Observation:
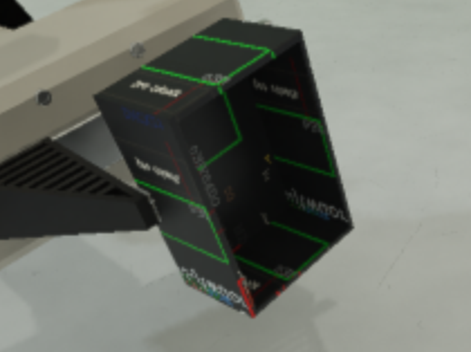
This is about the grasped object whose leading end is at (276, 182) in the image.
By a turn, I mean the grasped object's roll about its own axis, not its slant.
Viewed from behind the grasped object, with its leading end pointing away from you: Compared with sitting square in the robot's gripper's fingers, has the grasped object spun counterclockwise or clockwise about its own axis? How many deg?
clockwise, 1°

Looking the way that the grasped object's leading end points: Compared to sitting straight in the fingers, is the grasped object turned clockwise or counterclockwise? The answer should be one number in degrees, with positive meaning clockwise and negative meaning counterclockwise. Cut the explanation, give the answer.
+1
